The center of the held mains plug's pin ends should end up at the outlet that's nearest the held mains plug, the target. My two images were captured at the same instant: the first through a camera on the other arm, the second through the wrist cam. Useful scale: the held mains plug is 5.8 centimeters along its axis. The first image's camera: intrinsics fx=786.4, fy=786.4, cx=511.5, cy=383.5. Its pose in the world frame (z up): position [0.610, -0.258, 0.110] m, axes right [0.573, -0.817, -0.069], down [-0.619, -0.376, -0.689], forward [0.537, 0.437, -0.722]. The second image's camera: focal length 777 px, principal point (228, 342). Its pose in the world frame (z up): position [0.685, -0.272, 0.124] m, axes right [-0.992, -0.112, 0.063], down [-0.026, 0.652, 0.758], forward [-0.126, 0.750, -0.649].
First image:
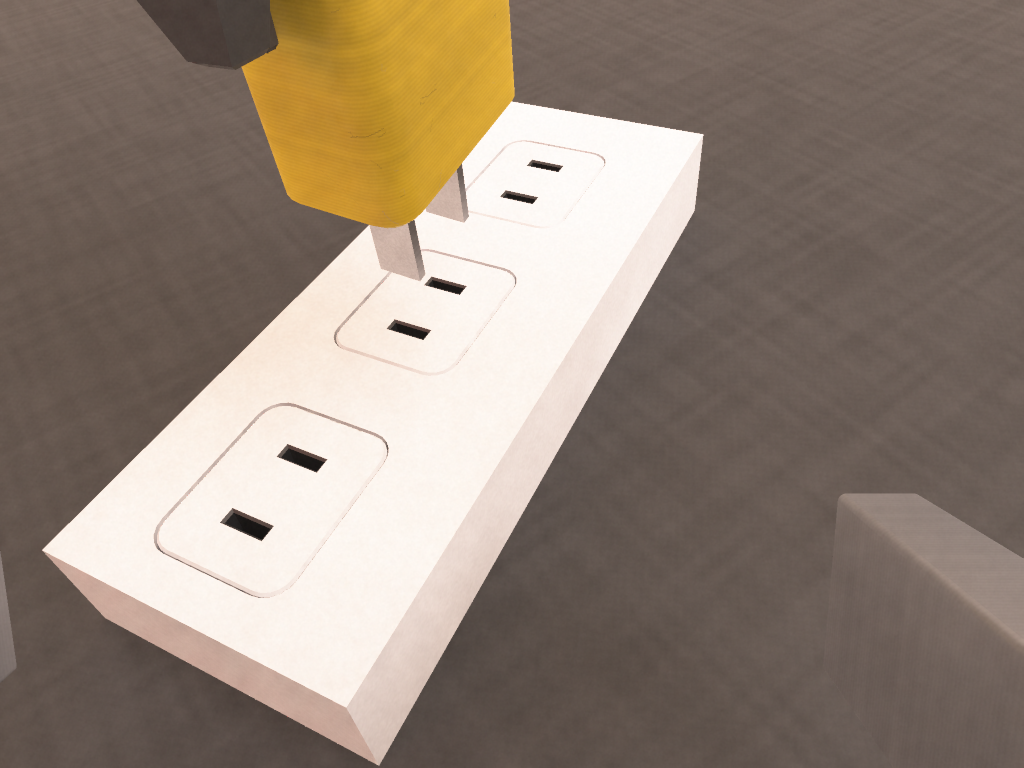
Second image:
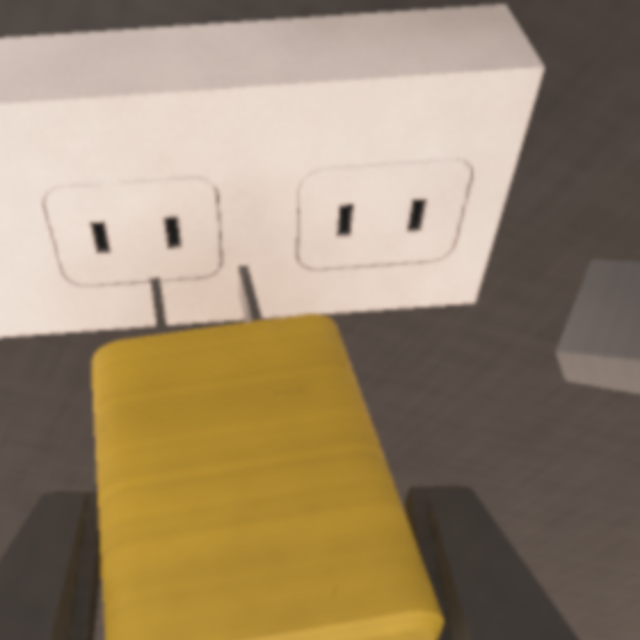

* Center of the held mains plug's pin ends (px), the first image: (426, 243)
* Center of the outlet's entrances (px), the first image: (427, 306)
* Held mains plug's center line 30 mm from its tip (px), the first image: (387, 43)
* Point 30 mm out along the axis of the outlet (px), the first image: (398, 154)
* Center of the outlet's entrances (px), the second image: (136, 235)
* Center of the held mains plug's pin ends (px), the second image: (200, 285)
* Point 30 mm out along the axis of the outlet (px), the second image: (134, 368)
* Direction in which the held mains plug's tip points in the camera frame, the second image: [-0.16, -0.71, 0.69]
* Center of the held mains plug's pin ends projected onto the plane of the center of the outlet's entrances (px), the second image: (194, 183)
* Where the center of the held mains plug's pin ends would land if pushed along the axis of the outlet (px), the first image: (447, 363)
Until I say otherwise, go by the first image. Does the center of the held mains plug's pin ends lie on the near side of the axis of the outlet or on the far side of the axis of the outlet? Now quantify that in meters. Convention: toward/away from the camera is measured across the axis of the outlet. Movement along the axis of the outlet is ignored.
Near side, 0.0150 m
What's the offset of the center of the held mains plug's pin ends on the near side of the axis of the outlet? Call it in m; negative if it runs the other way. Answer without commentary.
0.0150
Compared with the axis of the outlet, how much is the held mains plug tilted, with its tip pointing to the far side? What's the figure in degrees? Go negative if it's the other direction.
6
